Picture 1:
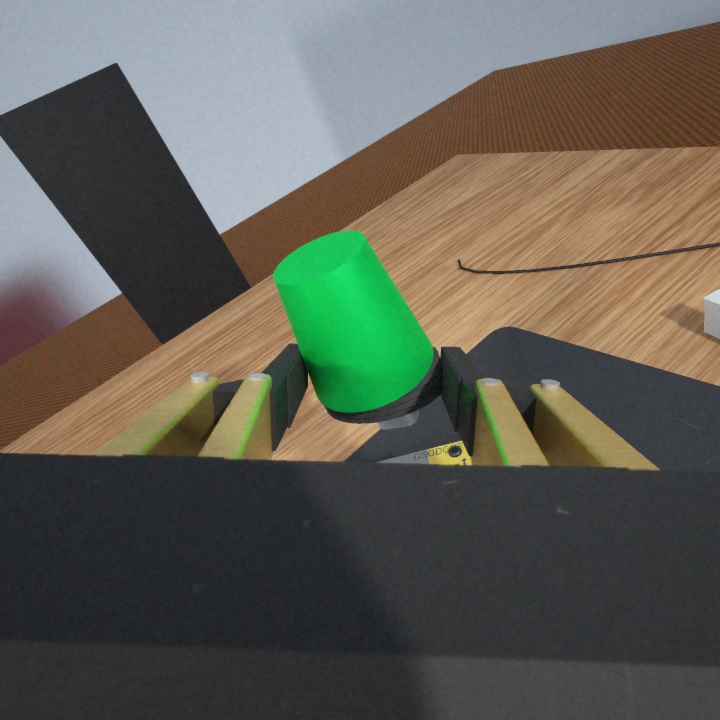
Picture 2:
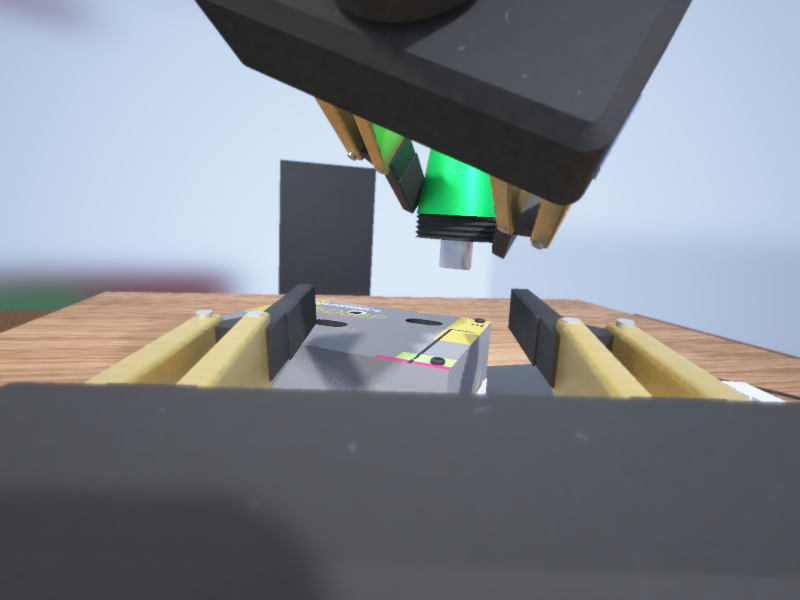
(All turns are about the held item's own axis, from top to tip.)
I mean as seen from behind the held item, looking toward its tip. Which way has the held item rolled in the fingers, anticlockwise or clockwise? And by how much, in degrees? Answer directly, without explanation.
7° clockwise
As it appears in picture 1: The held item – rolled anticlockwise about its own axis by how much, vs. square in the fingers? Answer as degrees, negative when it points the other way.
-7
